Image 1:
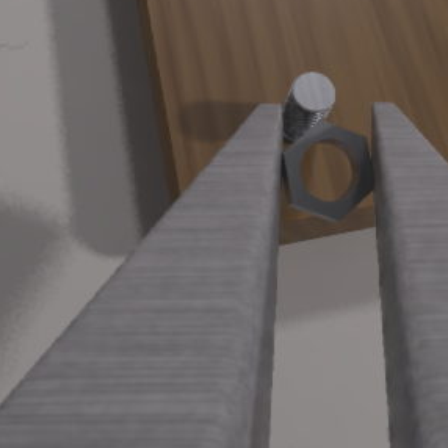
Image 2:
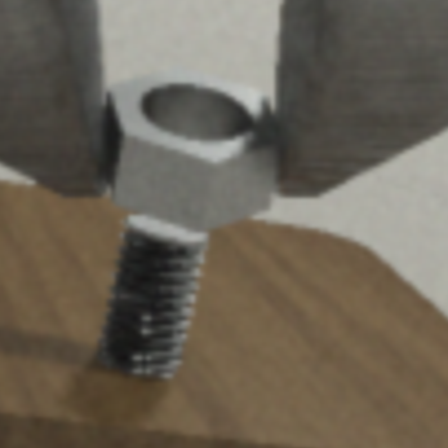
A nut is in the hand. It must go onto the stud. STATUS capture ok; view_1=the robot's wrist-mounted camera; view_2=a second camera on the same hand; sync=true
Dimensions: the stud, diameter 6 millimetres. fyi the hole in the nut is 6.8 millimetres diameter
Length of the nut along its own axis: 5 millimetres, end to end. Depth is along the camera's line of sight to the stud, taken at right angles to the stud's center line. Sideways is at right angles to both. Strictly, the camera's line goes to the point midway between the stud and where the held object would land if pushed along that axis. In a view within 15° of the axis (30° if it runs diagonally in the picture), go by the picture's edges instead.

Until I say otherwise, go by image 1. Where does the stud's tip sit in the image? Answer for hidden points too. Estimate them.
[314, 91]

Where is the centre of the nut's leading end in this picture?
[322, 172]

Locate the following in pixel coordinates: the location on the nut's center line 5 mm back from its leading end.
[330, 169]

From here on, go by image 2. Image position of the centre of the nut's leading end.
[182, 185]

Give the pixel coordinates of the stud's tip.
[167, 226]

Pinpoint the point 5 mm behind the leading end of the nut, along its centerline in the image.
[196, 113]

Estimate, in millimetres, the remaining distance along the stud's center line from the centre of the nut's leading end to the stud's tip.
6 mm

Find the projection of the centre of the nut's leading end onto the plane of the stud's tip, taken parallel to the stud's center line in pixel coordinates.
[162, 277]

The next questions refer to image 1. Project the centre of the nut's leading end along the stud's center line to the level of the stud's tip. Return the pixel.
[312, 191]

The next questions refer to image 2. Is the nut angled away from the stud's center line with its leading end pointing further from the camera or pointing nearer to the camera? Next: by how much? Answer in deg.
19° further

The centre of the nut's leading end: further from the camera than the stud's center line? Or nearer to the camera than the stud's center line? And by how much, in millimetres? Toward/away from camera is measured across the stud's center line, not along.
13 mm nearer

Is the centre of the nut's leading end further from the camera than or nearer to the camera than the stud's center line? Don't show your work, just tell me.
Nearer
